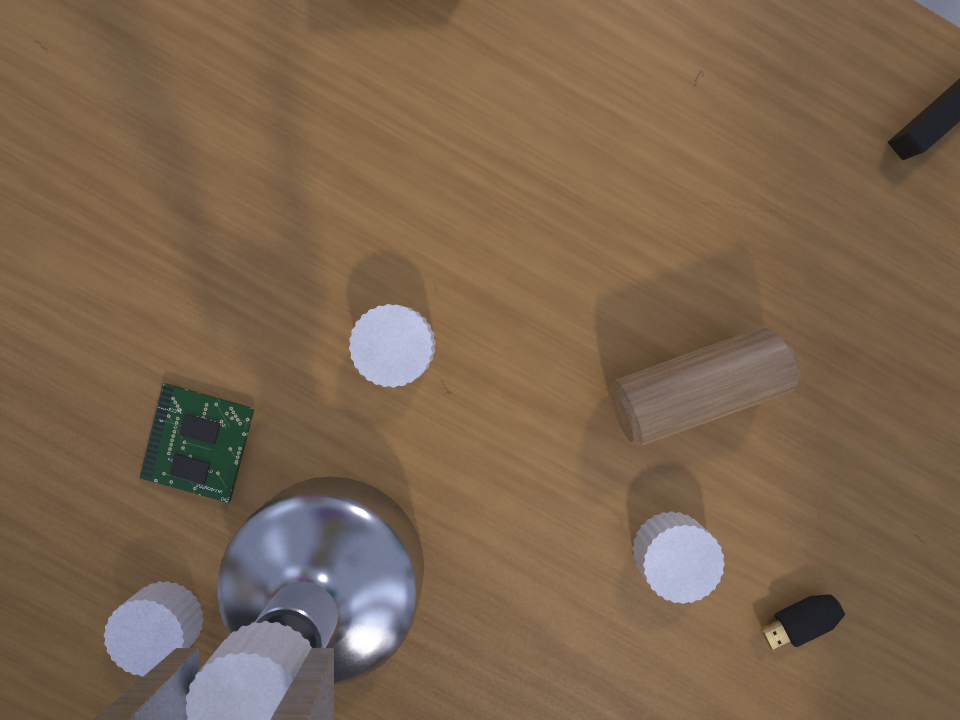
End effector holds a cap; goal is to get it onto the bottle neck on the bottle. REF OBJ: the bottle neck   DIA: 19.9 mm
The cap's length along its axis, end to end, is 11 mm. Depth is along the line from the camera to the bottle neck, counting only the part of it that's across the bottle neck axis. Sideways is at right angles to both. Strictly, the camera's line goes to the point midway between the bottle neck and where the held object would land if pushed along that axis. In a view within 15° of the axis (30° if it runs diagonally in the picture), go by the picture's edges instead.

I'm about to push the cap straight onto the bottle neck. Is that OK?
Yes. It's lined up and straight, so push it straight on.
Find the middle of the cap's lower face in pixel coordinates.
(267,673)
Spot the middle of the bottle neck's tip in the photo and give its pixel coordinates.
(285,644)
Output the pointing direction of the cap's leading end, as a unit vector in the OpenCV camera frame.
[0.00, -0.06, 1.00]
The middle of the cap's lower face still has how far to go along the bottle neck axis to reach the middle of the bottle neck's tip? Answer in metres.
0.0104 m
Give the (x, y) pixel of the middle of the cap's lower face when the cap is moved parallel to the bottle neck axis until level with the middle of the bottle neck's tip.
(284,645)
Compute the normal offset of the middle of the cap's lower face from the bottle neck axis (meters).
0.0003 m
